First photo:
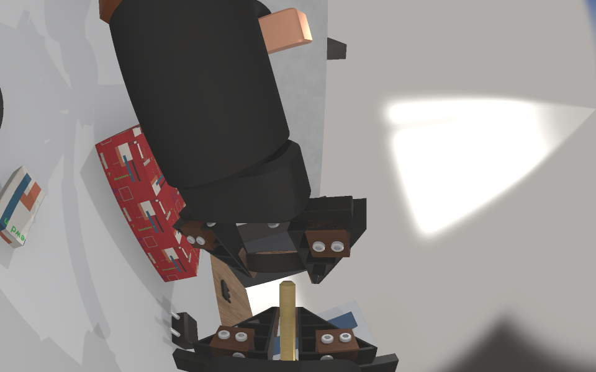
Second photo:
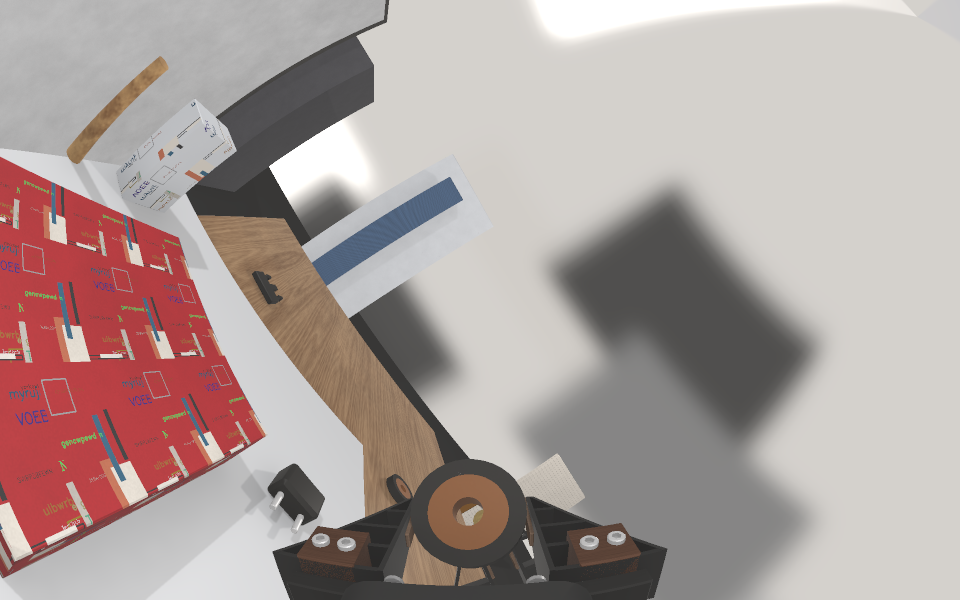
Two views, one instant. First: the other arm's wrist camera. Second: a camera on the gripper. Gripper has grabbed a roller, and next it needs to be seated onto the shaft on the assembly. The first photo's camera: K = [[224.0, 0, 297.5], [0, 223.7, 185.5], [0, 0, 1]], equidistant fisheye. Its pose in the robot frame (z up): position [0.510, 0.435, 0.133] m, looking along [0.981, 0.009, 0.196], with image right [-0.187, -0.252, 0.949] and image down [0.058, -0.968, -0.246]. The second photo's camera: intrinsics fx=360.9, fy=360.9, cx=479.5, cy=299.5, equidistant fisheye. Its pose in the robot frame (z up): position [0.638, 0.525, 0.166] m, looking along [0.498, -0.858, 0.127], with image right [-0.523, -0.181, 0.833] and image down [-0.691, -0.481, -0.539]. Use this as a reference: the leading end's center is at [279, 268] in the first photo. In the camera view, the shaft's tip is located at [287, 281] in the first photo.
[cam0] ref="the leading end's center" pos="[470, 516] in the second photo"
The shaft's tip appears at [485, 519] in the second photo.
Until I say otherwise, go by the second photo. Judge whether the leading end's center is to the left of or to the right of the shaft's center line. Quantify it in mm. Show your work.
Leading end at [470, 516], shaft at [485, 519]
Gap along the axis ≈ 7.8 mm
Pushed straight on, it lands at [471, 520]
Its miss has a component of 14.2 px to the left
Scale that way ≈ 2.63 px/mm
Offset = 14.2 / 2.63 = 5.4 mm
Final answer: left, 5.4 mm
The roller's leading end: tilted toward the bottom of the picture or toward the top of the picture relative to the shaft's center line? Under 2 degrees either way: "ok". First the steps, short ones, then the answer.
Leading end at [470, 516]
10 mm back along its center line: [467, 511]
If it were straight, that would be at [469, 511]
The difference has a component of 0.0 px toward the top of the picture
At about 2.74 px/mm, that's 0.0 / 2.74 = 0.0 mm
Its back end leans asin(0.0 / 10) = 0° that way
Final answer: ok
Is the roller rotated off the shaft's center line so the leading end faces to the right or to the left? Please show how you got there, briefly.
Leading end at [470, 516]
10 mm back along its center line: [467, 511]
If it were straight, that would be at [469, 511]
The difference has a component of 1.9 px to the left
At about 2.96 px/mm, that's 1.9 / 2.96 = 0.6 mm
Its back end leans asin(0.6 / 10) = 3° that way, so its leading end points to the right
Final answer: right
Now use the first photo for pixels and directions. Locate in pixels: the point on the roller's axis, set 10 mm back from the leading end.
[278, 252]
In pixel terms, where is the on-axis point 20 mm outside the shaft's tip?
[287, 249]
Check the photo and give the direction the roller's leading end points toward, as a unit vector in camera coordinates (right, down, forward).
[0.06, 0.97, -0.24]
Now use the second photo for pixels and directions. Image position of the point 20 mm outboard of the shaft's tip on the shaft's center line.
[485, 509]
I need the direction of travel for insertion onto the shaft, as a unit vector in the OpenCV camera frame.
[0.02, 0.72, 0.70]
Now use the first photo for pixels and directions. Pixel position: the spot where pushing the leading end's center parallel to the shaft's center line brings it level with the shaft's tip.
[279, 280]
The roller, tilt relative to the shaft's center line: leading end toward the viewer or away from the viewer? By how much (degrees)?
toward, 2 degrees
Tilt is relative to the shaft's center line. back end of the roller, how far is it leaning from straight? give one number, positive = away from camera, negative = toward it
+2°
